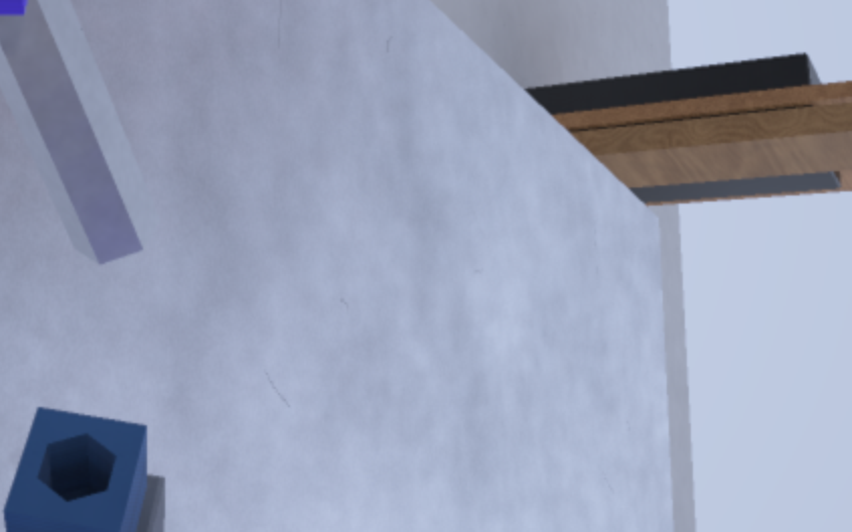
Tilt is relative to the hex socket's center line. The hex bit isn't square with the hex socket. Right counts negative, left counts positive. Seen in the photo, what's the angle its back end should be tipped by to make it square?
-18°
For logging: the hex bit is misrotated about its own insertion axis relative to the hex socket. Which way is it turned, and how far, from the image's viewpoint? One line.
clockwise 9 degrees
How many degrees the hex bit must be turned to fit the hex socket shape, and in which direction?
9° counterclockwise
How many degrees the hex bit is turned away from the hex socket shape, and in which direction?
9° clockwise
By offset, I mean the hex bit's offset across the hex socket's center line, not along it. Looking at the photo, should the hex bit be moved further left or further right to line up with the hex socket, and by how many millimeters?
Further left, 4.5 mm
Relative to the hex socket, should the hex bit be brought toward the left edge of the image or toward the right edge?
It should be brought toward the left edge.
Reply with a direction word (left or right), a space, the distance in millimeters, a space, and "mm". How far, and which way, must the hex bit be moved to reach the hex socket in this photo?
left 4.5 mm
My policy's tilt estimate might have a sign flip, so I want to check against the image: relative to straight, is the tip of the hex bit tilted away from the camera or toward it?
The tip is tilted toward the camera.
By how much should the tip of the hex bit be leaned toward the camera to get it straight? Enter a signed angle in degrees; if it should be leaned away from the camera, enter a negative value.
-8°
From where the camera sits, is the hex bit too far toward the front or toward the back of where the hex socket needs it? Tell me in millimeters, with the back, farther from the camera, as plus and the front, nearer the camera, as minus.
+2.0 mm
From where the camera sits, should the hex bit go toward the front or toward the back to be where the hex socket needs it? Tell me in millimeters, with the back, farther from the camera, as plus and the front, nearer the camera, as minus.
-2.0 mm
